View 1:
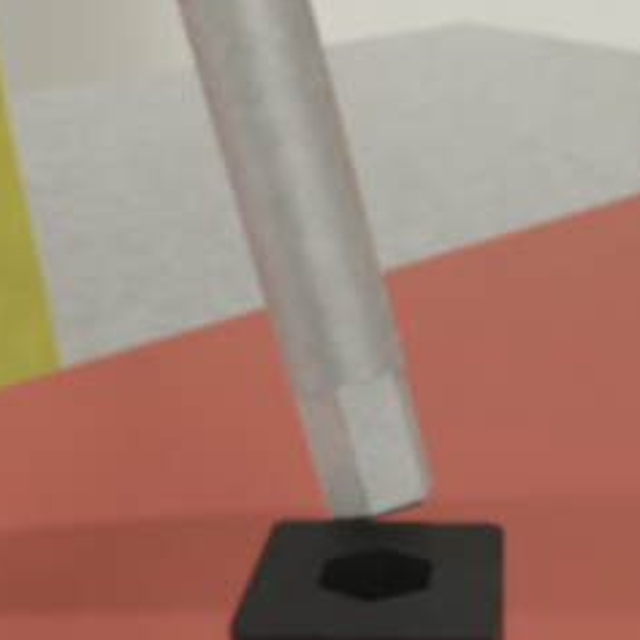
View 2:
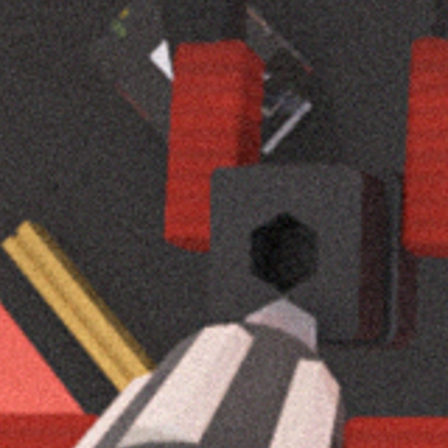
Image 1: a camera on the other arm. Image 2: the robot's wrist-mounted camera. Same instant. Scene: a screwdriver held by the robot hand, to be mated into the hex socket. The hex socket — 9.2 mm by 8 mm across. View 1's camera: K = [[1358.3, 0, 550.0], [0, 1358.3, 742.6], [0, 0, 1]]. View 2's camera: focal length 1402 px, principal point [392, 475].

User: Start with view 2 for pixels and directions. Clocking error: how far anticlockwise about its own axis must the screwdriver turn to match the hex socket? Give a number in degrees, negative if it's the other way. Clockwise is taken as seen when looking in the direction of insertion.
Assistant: 2
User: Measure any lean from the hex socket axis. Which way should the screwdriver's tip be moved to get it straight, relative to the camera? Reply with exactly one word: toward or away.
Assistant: toward
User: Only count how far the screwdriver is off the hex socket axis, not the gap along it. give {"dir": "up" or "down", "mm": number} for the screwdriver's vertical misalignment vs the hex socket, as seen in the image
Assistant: {"dir": "down", "mm": 9}
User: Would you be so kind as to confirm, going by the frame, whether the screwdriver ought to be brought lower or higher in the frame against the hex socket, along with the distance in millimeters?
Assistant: Higher, 9 mm
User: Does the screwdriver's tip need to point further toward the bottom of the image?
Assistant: Yes
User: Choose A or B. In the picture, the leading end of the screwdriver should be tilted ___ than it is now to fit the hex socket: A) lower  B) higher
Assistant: A
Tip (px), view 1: [383, 507]
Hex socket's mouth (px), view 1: [376, 574]
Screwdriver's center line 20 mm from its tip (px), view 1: [309, 238]
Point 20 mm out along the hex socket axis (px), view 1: [359, 291]
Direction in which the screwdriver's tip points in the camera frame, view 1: [0.22, 0.90, 0.39]
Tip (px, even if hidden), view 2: [282, 336]
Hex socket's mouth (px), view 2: [283, 252]
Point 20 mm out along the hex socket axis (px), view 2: [221, 243]
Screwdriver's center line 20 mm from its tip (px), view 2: [266, 371]
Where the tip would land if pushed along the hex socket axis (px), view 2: [285, 335]
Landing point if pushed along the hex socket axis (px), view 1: [384, 521]
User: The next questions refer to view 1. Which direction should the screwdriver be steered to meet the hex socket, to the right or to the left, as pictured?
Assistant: It should be steered to the left.
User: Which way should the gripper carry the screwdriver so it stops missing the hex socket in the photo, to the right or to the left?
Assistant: It should carry it to the left.
